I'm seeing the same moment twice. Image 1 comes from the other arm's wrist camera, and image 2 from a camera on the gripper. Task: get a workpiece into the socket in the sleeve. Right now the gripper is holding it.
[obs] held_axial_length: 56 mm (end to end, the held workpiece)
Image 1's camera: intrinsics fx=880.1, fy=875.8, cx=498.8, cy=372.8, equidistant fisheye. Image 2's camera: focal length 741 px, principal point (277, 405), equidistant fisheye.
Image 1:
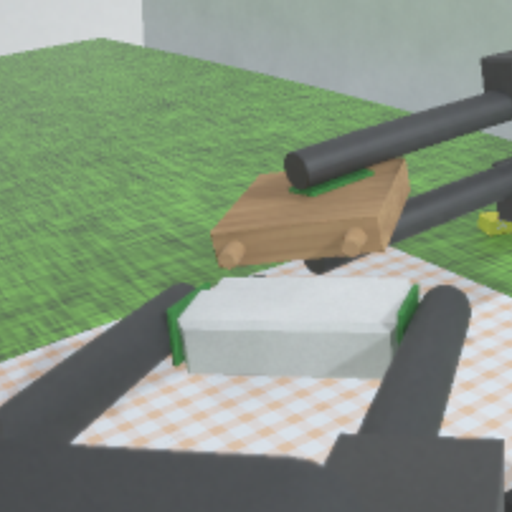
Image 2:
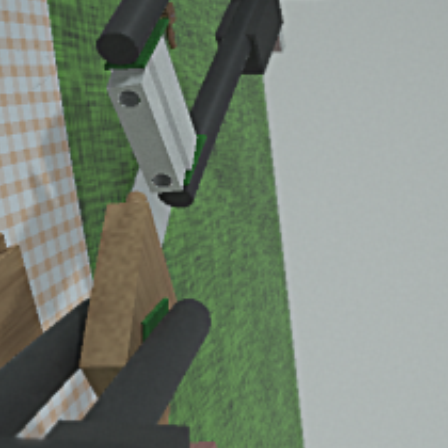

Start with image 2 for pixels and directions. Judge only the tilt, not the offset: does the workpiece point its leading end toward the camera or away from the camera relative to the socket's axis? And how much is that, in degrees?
away, 1 deg
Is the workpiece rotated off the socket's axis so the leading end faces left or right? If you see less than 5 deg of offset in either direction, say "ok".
ok
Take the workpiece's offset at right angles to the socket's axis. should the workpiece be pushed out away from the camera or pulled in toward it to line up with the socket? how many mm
pulled in toward the camera, 12 mm
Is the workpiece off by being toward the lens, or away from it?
Away from the lens, 12 mm.
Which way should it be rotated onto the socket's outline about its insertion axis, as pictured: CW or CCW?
CCW
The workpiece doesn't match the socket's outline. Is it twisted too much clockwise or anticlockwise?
clockwise
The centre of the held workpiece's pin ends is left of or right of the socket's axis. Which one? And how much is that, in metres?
right, 0.006 m
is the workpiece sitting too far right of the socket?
yes
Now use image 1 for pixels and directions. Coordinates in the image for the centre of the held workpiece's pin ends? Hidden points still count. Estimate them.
(287, 254)
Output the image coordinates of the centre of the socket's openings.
(315, 297)
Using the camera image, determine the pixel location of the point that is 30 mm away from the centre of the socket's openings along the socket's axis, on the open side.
(342, 249)
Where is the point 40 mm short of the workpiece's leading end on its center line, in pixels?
(322, 199)
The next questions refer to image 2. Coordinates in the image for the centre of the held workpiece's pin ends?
(148, 236)
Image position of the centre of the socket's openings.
(146, 142)
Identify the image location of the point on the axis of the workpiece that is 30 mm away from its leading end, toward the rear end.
(137, 324)
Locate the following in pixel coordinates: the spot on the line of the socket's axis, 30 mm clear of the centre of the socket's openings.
(129, 219)
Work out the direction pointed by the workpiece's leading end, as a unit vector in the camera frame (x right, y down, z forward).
[0.01, -0.90, 0.44]
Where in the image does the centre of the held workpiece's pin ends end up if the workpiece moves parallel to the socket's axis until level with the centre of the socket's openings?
(160, 173)
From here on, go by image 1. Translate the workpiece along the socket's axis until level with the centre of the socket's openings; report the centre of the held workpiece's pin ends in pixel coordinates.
(259, 295)
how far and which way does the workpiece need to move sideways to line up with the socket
14 mm right
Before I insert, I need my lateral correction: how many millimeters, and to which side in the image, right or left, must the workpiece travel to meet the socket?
14 mm, right
